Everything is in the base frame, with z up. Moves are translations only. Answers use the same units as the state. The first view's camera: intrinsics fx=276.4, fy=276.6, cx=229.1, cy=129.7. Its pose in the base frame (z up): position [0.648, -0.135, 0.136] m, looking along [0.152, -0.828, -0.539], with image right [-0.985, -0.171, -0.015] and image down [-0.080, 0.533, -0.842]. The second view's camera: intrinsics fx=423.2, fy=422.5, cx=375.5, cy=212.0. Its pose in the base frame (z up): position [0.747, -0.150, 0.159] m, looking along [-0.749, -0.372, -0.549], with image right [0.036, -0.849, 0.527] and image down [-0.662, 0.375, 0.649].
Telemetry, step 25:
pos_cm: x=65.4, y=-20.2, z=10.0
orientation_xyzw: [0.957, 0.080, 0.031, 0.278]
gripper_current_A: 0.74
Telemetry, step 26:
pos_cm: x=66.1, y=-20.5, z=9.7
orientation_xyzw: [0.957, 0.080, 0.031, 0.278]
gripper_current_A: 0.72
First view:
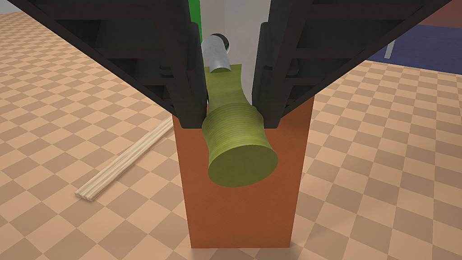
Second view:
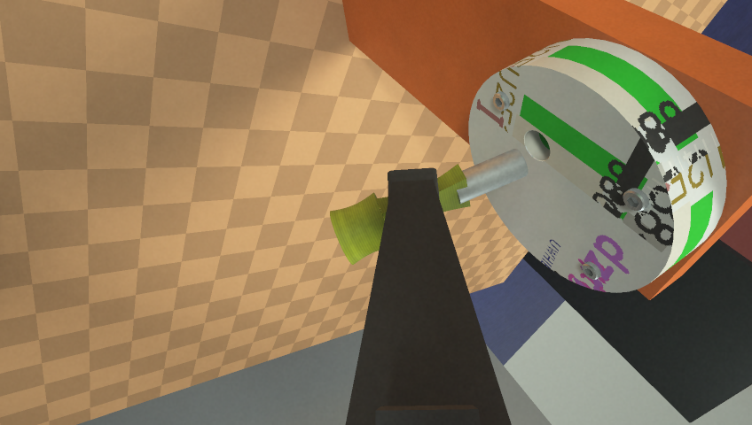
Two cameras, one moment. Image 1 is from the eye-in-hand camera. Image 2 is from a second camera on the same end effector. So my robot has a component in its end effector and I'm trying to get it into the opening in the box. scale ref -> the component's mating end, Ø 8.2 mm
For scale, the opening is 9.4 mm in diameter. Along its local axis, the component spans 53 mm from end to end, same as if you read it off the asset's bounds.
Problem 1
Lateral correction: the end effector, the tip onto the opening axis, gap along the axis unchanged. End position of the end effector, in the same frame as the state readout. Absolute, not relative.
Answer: x=66.0, y=-20.5, z=9.4
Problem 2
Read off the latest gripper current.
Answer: 0.72 A
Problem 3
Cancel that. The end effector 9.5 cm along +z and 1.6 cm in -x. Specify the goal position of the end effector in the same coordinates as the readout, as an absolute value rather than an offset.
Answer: x=64.5, y=-20.5, z=19.2
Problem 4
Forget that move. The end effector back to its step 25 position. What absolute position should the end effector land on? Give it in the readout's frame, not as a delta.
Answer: x=65.4, y=-20.2, z=10.0
